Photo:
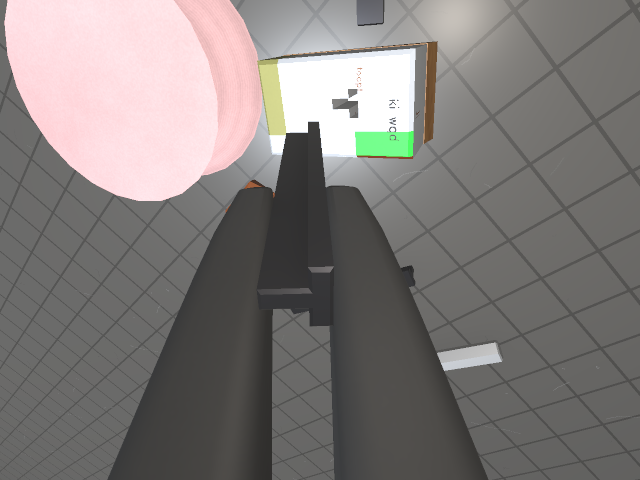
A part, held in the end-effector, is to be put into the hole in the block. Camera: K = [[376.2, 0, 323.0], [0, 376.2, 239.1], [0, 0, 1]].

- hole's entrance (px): (344, 103)
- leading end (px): (302, 137)
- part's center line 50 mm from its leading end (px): (299, 225)
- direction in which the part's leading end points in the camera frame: [-0.03, -0.51, 0.86]
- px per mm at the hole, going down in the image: 3.1
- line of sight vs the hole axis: 23°
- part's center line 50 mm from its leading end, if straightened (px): (173, 215)
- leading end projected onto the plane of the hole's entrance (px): (343, 113)
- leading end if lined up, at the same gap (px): (304, 126)

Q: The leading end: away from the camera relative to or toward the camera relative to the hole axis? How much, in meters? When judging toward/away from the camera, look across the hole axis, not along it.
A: away, 0.002 m

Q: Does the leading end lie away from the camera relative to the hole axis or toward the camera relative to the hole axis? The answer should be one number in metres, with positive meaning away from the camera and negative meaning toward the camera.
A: 0.002

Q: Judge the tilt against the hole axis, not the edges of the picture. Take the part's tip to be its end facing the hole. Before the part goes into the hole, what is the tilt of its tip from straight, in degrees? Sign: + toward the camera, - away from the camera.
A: -22°

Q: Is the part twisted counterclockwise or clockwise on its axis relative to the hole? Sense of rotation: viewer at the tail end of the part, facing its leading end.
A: clockwise

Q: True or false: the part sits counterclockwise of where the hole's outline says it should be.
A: False.
